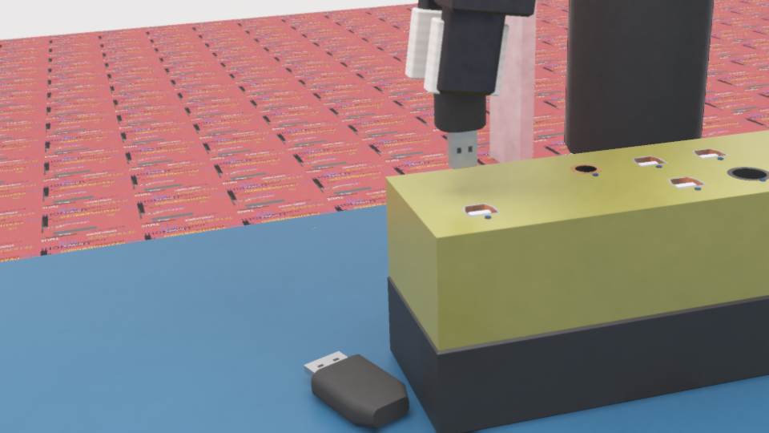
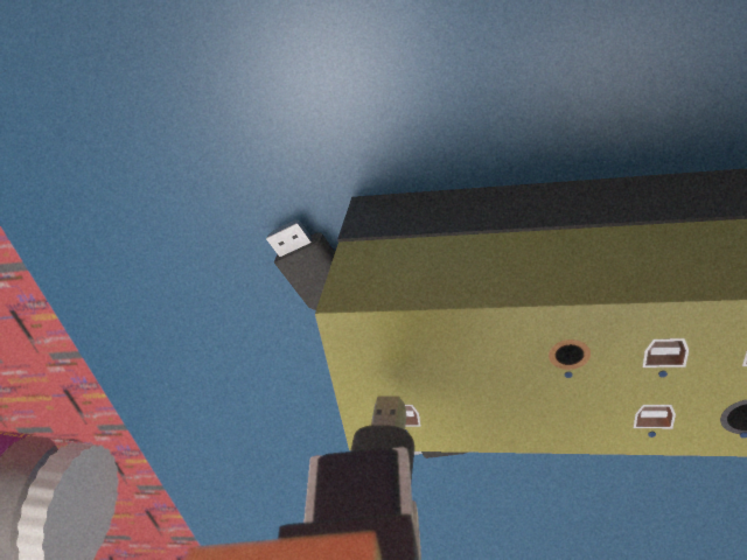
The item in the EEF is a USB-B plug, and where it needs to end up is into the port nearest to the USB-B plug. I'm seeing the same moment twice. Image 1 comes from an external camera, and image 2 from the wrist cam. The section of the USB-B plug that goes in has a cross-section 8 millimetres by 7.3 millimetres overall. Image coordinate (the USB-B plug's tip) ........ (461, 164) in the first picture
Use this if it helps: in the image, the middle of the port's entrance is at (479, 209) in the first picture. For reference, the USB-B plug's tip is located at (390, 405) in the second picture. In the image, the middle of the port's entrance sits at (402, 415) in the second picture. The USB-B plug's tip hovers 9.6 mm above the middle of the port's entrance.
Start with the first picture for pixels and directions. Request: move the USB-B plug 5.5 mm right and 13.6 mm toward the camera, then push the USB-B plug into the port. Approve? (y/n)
Yes. It's already straight, so go ahead.
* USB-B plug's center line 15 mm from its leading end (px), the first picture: (460, 116)
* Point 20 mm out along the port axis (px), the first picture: (479, 144)
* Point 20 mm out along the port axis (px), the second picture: (395, 473)
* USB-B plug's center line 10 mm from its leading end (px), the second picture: (385, 435)
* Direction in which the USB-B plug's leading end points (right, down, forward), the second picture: [0.15, -0.58, 0.80]
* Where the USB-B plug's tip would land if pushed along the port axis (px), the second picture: (394, 379)
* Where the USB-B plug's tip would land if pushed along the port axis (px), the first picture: (461, 193)
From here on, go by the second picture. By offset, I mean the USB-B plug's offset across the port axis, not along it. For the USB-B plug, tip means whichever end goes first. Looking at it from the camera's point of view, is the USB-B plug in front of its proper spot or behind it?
front
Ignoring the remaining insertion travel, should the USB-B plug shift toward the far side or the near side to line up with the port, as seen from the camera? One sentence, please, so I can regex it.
It should shift toward the far side.
